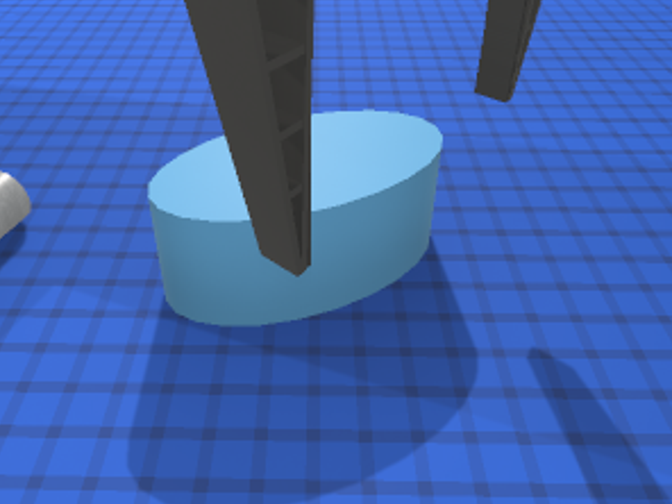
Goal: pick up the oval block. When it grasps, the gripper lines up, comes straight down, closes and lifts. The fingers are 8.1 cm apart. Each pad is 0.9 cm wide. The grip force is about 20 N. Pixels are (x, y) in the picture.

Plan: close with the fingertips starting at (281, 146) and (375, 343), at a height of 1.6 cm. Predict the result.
It's held firmly, and lifts cleanly.
